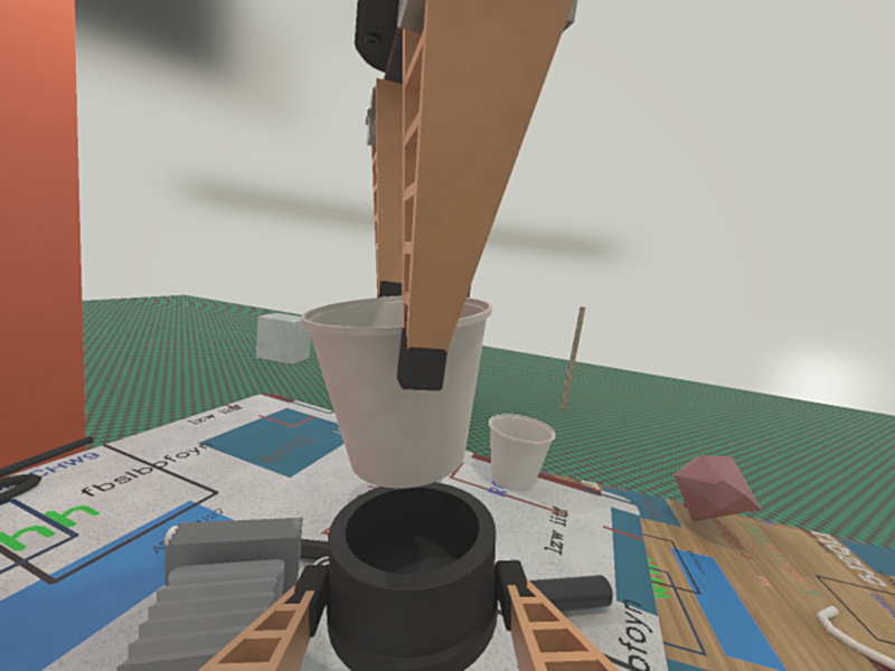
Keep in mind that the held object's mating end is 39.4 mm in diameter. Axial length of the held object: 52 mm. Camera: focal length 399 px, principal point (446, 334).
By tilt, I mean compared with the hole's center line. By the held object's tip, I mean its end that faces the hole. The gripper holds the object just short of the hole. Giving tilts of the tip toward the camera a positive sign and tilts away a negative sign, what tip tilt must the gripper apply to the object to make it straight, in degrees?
+3°
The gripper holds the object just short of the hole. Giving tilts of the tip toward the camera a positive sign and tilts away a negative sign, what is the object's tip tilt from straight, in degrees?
-3°
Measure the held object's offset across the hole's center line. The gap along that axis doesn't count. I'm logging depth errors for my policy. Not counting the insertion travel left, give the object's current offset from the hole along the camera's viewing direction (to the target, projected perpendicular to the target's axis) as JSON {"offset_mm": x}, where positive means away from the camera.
{"offset_mm": 9.0}
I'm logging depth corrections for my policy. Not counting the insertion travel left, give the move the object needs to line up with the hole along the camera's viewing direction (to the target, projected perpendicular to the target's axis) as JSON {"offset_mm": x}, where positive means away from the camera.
{"offset_mm": -9.0}
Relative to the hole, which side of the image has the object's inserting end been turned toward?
Right
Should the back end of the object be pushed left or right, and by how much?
Right, 3°
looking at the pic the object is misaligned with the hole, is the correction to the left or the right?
to the right
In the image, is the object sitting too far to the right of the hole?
No
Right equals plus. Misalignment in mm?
-1.4 mm
